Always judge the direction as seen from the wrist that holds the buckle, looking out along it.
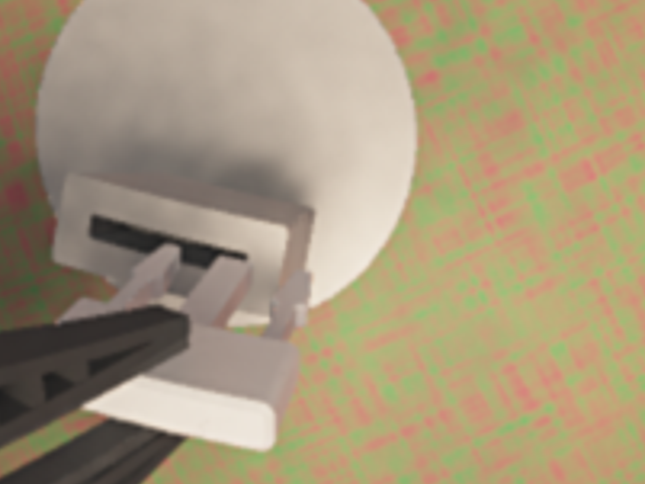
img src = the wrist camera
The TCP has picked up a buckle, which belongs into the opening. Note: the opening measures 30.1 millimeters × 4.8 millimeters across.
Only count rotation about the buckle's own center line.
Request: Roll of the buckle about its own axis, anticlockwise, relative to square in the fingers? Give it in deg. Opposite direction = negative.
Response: -4.3
